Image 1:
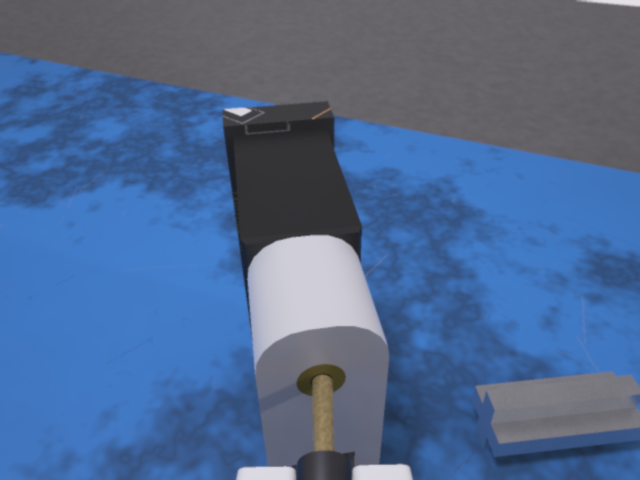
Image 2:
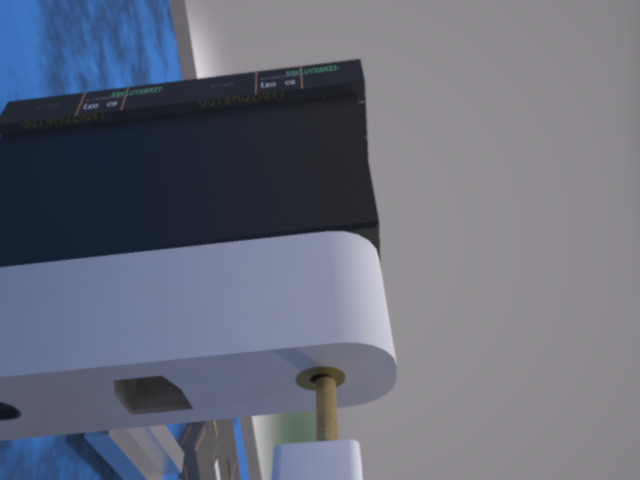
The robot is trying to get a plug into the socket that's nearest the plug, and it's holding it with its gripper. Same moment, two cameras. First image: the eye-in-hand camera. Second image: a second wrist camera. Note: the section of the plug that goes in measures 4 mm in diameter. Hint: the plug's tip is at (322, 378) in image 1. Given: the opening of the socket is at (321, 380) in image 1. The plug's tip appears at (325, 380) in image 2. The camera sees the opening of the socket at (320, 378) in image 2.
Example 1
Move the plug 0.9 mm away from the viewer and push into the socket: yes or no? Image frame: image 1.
No. Tilt the plug's rear end 8° to the right, pivoting on its tip. Then make that move, and push it straight in.
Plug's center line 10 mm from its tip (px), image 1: (323, 423)
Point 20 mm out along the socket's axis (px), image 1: (339, 473)
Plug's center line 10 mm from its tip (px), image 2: (326, 425)
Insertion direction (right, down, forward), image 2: [-0.06, -0.74, 0.67]
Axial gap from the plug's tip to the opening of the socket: 0.4 mm
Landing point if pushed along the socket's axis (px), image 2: (325, 378)
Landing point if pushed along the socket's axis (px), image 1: (322, 377)
